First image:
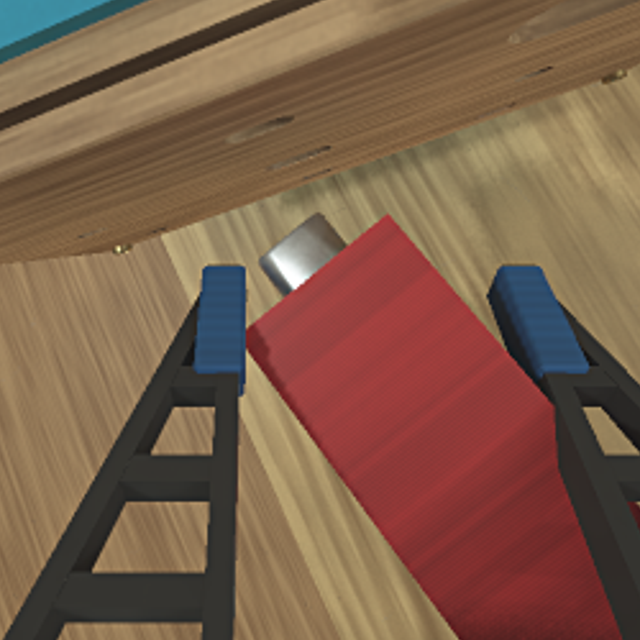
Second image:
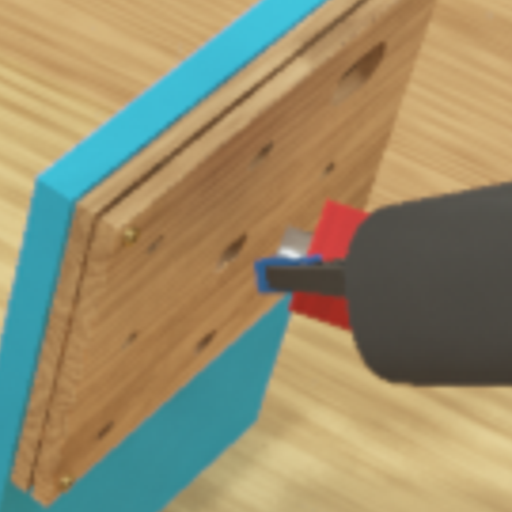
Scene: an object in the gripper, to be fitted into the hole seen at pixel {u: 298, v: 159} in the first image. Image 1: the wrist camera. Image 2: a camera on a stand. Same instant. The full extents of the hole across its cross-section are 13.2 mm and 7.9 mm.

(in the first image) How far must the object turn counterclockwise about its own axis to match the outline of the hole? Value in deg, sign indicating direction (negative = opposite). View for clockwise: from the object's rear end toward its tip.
+2
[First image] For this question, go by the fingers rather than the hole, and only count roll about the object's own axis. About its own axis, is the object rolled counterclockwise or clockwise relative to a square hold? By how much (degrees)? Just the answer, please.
14° counterclockwise
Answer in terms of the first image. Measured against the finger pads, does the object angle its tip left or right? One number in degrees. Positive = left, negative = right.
+38
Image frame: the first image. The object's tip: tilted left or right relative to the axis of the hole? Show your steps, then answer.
Tip at (287, 236)
50 mm back along its center line: (530, 540)
If it were straight, that would be at (407, 596)
The difference has a component of 133.1 px right
At about 7.63 px/mm, that's 133.1 / 7.63 = 17.4 mm
Its rear end leans asin(17.4 / 50) = 20° that way, so its tip points left
So: Left
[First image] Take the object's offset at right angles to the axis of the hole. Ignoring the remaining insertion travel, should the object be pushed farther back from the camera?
Yes.
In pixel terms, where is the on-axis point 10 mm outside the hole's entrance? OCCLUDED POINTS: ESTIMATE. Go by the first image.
(316, 212)
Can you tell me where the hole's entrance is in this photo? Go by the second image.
(231, 252)
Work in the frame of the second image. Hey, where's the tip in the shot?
(280, 246)
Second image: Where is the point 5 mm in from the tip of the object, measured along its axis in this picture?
(300, 252)
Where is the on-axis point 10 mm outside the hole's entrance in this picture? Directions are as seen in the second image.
(265, 274)
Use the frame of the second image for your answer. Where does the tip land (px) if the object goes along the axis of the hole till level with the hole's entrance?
(235, 217)
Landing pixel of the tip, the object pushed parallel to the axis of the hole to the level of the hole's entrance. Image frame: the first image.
(261, 157)
